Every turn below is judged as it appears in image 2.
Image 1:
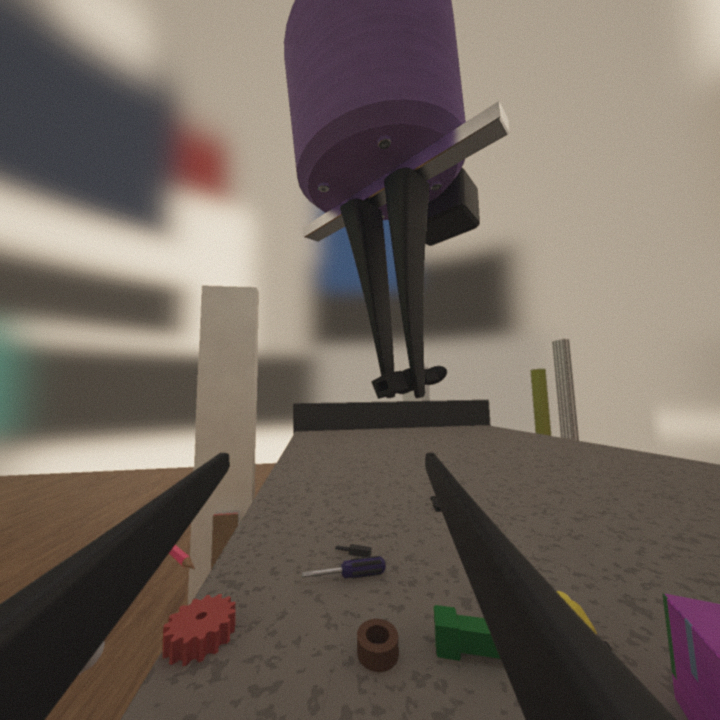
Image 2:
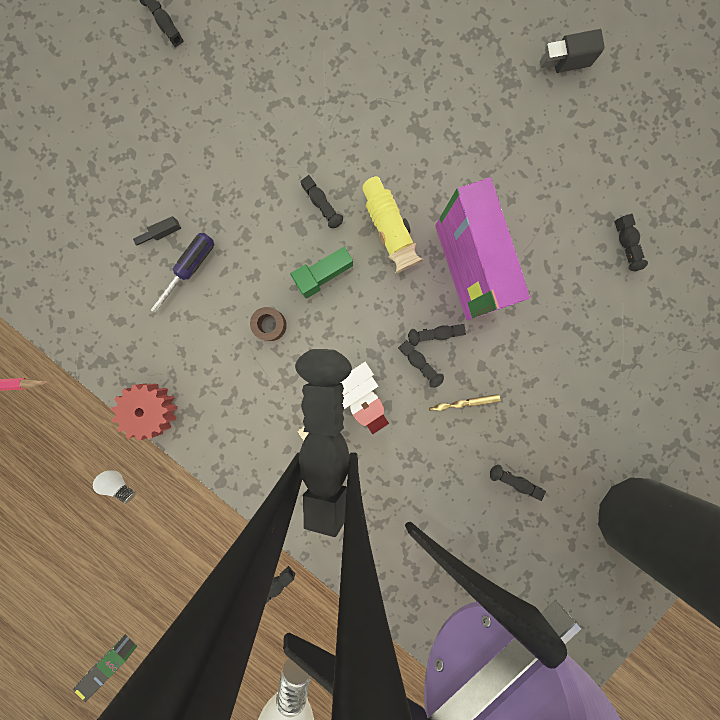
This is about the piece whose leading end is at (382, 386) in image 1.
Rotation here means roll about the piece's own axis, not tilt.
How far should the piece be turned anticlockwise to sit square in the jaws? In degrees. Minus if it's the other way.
20

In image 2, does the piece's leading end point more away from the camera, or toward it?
Away
